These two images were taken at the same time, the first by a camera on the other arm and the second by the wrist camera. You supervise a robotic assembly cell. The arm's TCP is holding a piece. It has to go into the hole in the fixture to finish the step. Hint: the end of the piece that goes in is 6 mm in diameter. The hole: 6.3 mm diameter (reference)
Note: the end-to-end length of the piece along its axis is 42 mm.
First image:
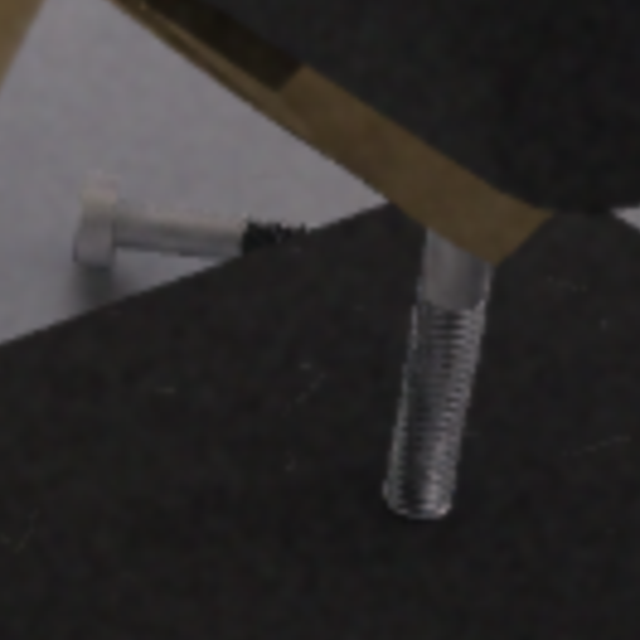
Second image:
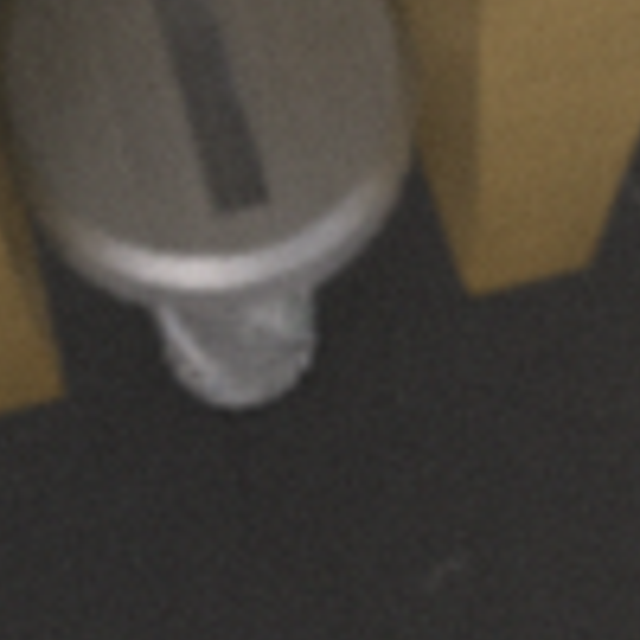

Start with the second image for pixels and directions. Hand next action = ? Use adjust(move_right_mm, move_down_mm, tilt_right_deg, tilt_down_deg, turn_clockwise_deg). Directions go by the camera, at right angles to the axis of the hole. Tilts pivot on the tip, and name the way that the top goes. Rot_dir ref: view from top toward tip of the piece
adjust(0.0, 0.0, 0, 0, 0)
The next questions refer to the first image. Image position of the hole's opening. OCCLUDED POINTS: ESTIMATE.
(416, 502)
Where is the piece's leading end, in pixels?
(416, 501)
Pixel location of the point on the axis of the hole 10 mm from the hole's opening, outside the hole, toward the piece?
(432, 410)
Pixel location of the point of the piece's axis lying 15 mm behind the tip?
(441, 361)
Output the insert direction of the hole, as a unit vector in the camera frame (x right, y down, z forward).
[-0.04, 0.77, 0.63]
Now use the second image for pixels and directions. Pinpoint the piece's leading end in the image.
(239, 335)
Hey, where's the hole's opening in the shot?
(240, 336)
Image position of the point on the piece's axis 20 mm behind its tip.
(226, 235)
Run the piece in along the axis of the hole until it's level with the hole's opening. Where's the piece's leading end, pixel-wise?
(239, 335)
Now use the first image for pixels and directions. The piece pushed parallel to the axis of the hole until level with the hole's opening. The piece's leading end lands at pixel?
(416, 502)
